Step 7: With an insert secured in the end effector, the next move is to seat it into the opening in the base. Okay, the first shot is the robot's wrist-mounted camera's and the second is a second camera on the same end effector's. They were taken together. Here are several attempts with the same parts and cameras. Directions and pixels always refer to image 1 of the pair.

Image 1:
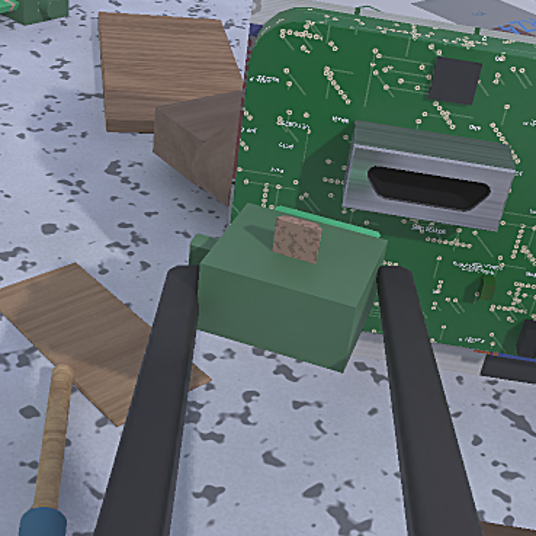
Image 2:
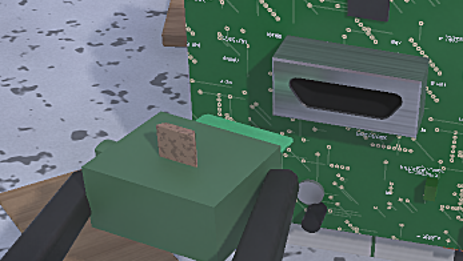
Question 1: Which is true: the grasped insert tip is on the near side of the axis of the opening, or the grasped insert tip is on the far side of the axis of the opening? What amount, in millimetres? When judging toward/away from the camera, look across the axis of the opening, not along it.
3.6 mm to the far side
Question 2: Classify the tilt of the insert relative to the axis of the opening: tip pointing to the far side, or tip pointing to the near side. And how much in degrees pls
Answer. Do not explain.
3° to the far side

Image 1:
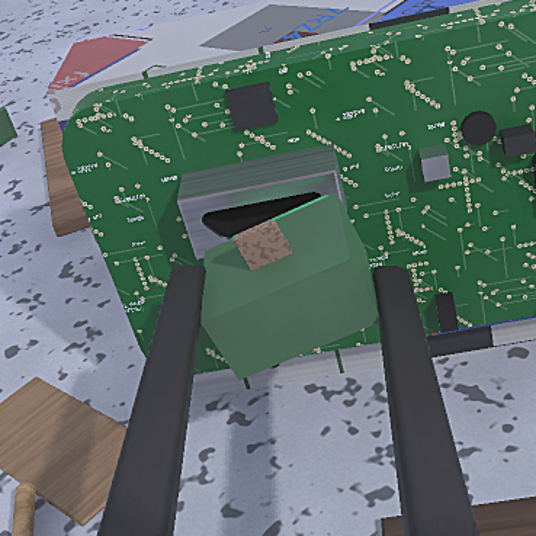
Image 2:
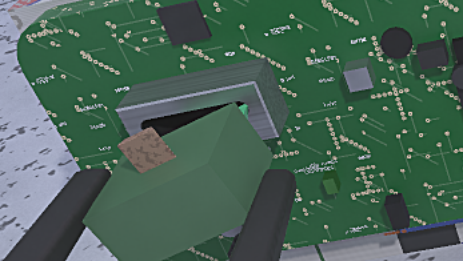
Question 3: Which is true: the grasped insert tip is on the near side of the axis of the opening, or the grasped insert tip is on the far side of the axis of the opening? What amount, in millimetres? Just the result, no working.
1.0 mm to the near side
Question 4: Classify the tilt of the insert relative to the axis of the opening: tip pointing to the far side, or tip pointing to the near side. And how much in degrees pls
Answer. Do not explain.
2° to the far side

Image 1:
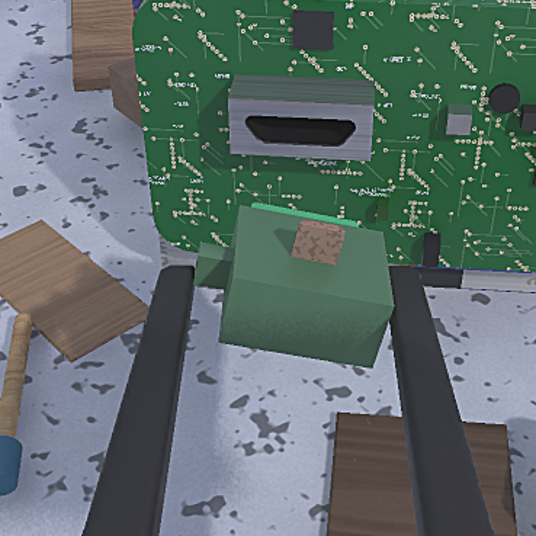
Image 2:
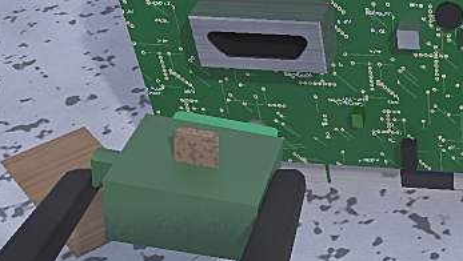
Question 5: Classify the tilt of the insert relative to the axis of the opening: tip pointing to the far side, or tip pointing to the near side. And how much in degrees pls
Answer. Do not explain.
6° to the far side

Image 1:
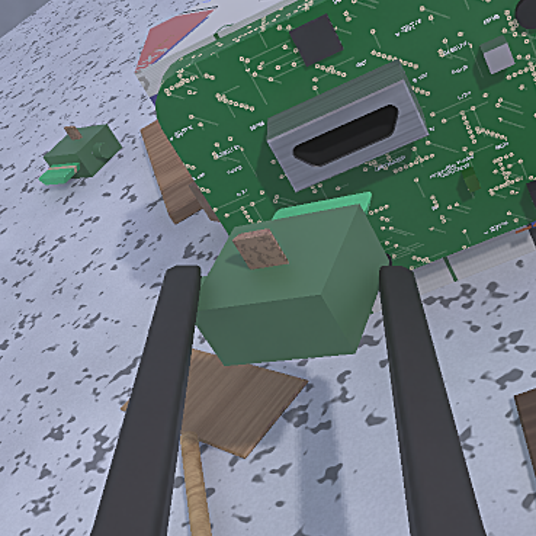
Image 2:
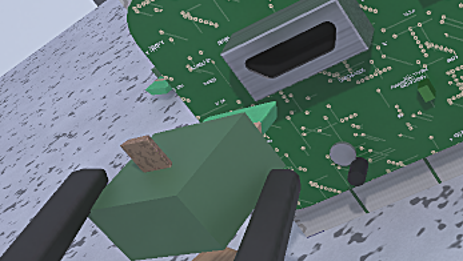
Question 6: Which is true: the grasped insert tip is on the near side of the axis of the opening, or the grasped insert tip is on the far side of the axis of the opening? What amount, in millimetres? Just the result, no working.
0.8 mm to the far side
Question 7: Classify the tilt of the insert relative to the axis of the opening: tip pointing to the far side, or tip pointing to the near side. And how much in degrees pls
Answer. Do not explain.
9° to the near side

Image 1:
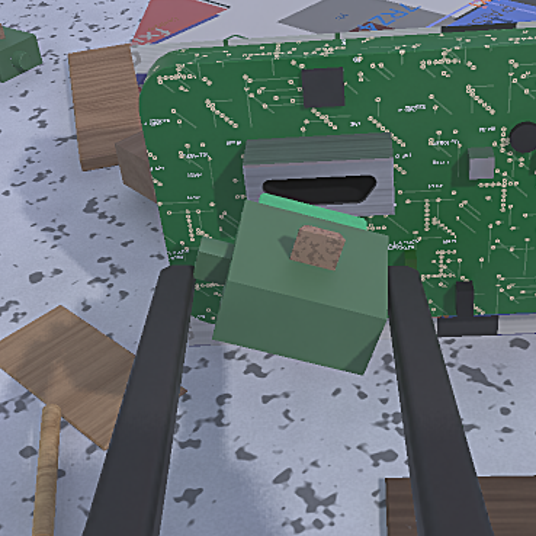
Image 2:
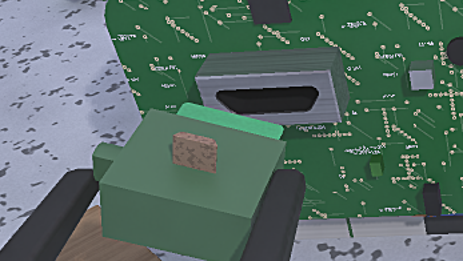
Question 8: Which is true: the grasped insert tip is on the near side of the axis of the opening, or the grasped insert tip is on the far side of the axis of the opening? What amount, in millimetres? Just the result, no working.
6.5 mm to the near side
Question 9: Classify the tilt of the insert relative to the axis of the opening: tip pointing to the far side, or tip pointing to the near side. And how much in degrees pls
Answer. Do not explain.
2° to the near side
